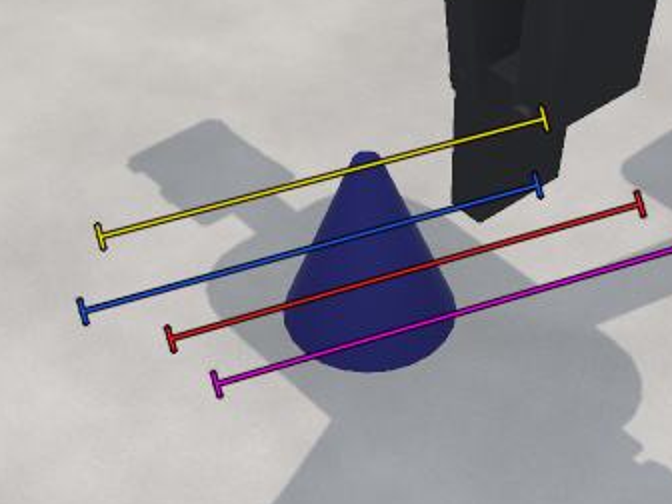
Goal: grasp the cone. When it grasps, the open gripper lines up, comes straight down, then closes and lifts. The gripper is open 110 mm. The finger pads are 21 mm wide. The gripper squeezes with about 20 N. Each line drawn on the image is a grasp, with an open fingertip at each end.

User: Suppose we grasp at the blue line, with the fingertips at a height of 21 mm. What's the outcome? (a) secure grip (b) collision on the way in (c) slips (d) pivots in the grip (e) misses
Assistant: a
